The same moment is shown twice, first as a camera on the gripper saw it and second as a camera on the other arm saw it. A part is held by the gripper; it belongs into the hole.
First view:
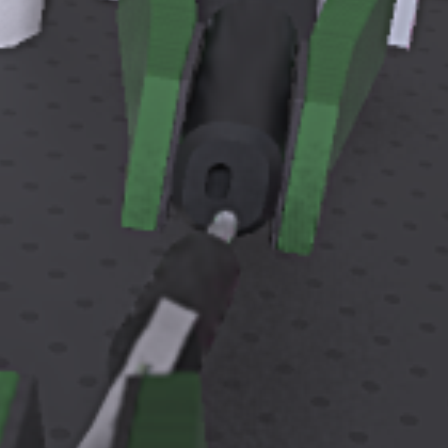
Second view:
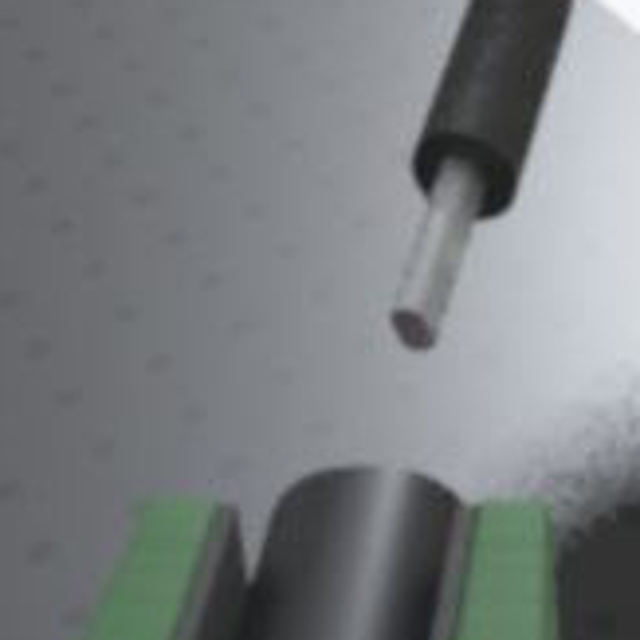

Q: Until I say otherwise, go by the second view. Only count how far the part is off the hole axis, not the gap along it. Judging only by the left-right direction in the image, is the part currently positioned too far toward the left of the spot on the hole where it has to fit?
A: Yes
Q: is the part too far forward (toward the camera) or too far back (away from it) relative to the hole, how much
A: too far forward, 2 mm
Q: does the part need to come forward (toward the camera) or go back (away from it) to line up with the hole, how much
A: back, 2 mm
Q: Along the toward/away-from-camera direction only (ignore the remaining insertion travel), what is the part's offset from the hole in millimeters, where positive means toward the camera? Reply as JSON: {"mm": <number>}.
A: {"mm": 2}
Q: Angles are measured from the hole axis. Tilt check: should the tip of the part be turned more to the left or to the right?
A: right
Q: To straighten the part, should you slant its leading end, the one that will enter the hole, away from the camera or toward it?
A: toward
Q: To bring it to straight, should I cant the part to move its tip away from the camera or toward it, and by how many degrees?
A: Tip toward the camera, 9°
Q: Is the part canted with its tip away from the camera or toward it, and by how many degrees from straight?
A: Tip away from the camera, 9°
